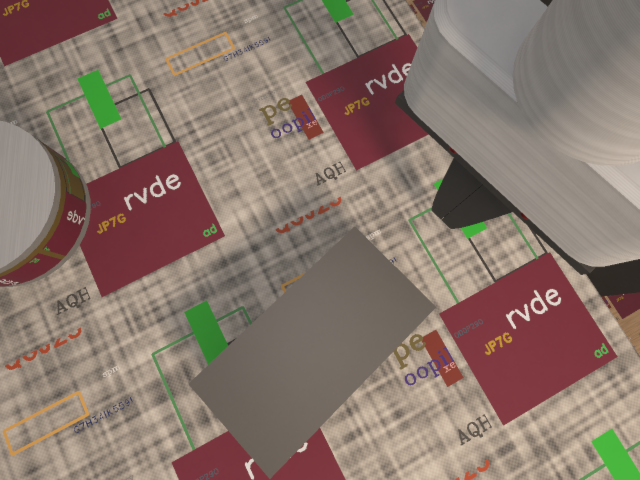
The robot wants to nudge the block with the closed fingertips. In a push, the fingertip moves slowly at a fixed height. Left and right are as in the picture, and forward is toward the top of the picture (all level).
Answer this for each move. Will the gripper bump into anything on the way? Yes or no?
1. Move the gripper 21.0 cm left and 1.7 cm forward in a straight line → Yes
